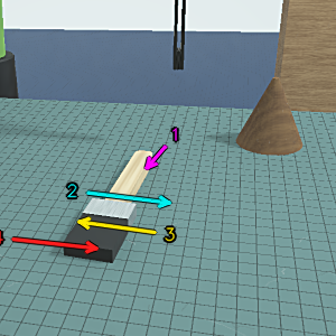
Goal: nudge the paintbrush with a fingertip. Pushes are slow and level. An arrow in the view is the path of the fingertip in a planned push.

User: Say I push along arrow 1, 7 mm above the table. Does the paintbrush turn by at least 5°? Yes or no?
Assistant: No
